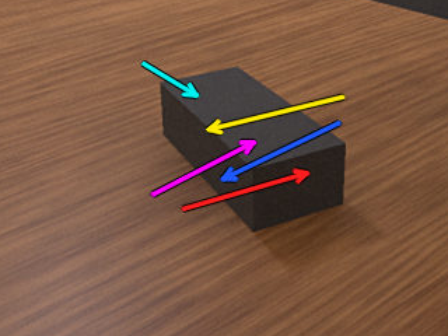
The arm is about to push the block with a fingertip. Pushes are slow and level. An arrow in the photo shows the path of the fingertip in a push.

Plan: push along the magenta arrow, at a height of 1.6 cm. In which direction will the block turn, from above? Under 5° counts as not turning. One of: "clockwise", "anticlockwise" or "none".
anticlockwise
